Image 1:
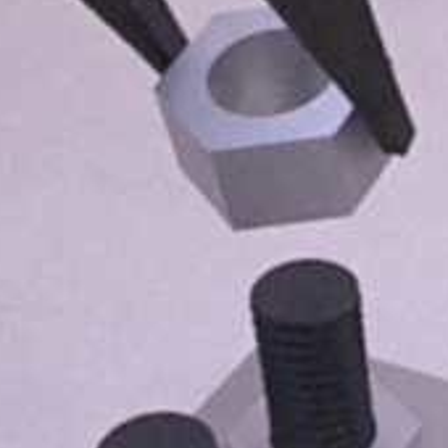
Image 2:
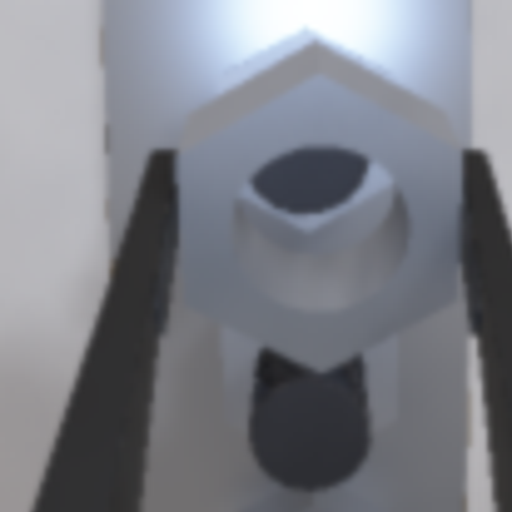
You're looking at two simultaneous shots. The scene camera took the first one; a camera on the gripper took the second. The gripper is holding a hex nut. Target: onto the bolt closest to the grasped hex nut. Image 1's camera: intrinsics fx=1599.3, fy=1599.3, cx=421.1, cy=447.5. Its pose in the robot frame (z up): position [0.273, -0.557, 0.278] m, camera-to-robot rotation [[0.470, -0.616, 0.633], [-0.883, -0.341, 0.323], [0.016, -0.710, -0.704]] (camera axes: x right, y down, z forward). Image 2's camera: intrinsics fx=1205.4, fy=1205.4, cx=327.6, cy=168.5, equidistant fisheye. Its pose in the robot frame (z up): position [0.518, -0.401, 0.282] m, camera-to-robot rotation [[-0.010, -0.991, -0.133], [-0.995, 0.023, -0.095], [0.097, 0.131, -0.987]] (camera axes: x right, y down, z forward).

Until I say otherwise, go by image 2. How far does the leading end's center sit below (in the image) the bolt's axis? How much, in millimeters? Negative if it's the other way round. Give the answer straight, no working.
0.4
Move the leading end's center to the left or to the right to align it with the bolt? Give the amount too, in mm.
1.8 mm left
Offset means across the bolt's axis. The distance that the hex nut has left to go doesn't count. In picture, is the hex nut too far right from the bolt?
Yes
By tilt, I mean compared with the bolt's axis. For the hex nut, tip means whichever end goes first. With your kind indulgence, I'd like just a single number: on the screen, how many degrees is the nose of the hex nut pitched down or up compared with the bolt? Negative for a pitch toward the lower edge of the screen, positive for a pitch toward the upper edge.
+11°
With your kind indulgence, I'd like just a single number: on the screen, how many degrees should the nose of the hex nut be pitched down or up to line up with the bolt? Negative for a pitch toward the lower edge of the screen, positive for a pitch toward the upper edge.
-11°
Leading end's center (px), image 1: [292, 154]
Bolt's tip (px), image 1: [304, 289]
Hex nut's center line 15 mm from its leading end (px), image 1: [277, 94]
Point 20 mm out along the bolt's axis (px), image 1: [293, 208]
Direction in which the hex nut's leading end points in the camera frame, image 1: [0.13, 0.59, 0.79]
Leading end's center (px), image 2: [316, 181]
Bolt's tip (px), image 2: [305, 152]
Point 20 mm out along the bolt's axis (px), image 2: [305, 167]
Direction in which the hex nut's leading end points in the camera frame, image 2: [-0.04, -0.32, 0.95]
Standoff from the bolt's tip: 33.2 mm
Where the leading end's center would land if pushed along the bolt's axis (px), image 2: [315, 154]
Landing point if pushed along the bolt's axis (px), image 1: [310, 292]
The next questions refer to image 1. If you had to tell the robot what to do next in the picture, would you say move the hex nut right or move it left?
I'd say move it left.
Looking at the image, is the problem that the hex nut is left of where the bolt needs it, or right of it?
It's right of it.
